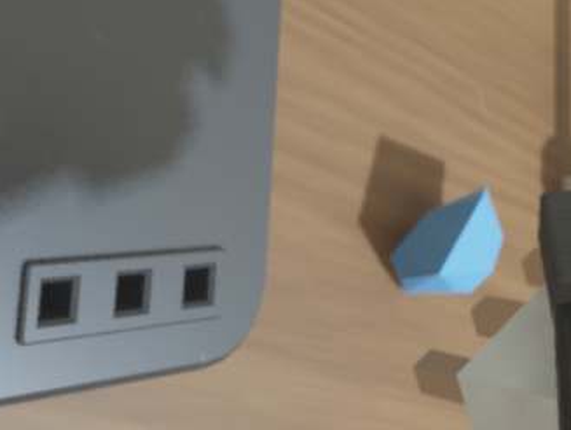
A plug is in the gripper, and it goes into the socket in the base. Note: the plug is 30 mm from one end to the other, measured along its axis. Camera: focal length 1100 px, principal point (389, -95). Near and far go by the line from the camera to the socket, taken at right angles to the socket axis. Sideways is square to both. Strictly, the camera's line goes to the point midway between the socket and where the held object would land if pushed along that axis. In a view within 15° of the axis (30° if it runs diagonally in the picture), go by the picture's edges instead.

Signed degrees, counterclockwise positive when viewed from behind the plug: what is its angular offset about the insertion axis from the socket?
+27

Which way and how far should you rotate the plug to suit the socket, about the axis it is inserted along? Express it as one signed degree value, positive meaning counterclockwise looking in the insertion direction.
-27°

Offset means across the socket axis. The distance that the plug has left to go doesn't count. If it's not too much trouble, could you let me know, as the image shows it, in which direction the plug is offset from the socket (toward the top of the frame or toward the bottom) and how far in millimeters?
Toward the top of the frame, 5.3 mm

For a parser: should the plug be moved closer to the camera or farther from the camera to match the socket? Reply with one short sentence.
It should be moved closer to the camera.

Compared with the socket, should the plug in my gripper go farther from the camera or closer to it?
It should go closer to the camera.

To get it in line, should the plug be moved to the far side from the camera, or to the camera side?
To the camera side, 20.7 mm.

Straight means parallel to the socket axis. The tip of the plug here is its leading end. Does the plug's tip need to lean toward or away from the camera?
It needs to lean toward the camera.
